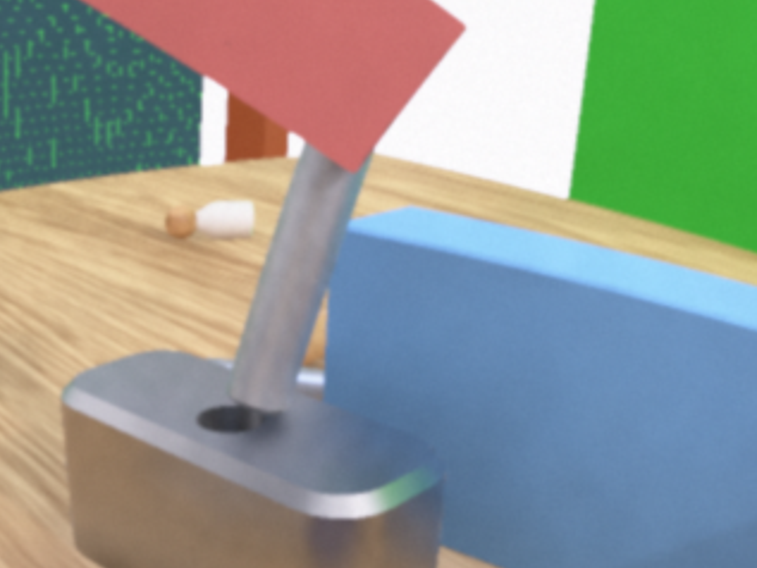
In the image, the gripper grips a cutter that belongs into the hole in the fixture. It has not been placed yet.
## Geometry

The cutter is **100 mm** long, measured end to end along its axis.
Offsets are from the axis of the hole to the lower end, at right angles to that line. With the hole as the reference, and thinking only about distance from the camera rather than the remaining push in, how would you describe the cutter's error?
Further from the camera than the target
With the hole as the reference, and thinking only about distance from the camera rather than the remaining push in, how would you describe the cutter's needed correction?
Closer to the camera
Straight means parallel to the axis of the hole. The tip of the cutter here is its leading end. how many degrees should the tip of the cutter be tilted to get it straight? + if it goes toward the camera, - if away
-5°
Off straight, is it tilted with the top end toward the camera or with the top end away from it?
Top away
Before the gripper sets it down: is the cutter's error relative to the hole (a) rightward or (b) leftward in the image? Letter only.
a
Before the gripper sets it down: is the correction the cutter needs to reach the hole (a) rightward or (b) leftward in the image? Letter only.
b
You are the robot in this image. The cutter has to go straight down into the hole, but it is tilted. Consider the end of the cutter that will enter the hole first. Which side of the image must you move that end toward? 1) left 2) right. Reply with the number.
2
